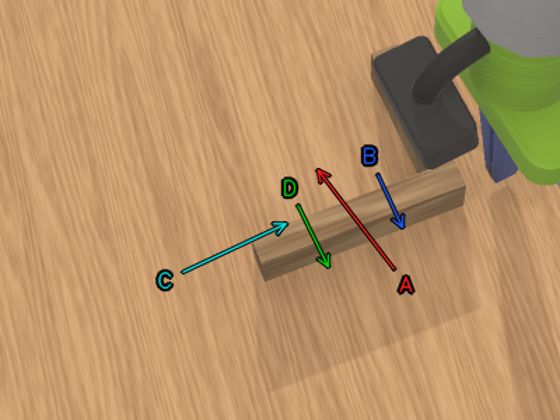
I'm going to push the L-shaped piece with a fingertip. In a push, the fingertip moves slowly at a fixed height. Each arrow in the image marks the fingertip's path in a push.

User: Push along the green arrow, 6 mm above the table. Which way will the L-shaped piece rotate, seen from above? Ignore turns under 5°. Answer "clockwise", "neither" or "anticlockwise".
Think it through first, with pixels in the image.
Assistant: The push goes from (297, 205) to (328, 266).
In the image, it goes mostly down.
The center of mass is at (380, 178). Projected to the push's height, it's at (380, 184).
The push's line passes left of the center of mass.
Pushing down, left of the center of mass, turns it counterclockwise.
Answer: anticlockwise
